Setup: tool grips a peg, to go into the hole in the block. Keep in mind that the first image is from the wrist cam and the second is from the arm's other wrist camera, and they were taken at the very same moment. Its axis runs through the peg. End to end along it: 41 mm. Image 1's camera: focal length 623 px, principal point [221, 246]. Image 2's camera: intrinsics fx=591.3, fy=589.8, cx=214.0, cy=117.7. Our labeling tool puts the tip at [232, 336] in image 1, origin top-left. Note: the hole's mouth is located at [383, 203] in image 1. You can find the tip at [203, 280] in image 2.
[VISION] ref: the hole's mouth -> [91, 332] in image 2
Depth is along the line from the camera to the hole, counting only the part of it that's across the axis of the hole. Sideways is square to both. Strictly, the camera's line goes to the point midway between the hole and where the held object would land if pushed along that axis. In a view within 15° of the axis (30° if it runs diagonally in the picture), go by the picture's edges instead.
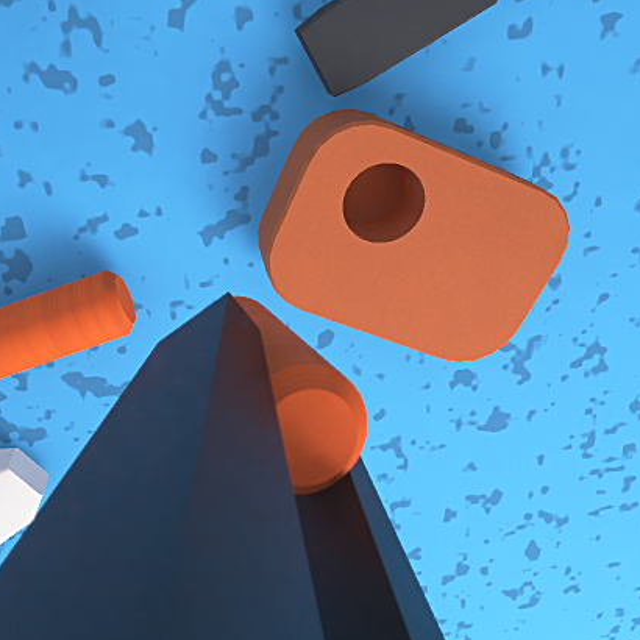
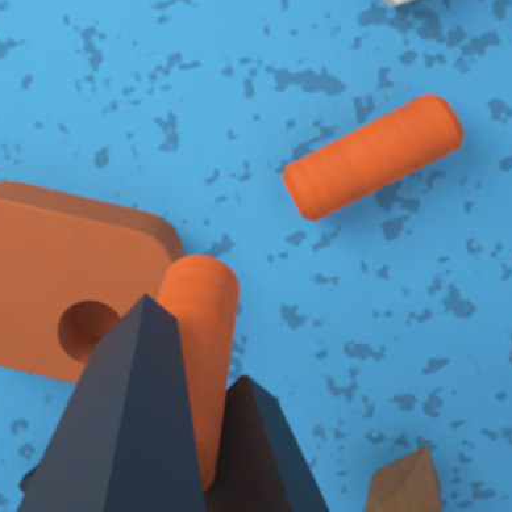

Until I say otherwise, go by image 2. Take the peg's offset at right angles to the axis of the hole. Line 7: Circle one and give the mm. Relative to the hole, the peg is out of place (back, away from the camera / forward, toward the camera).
Forward, toward the camera, 29 mm
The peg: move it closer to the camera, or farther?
Farther
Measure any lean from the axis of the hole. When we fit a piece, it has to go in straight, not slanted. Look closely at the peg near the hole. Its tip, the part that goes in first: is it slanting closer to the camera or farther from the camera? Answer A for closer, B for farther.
A
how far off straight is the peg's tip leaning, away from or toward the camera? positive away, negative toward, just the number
-15.2°
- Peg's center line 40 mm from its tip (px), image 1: [306, 433]
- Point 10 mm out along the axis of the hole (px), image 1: [400, 219]
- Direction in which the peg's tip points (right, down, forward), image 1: [-0.18, -0.12, 0.98]
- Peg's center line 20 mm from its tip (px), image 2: [185, 357]
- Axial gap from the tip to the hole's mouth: 20 mm
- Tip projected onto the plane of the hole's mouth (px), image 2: [207, 245]
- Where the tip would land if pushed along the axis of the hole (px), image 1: [226, 288]
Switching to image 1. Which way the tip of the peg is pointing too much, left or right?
It points too much to the left.
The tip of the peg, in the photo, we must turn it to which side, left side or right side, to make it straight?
right
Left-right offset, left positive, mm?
35 mm
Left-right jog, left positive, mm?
-35 mm
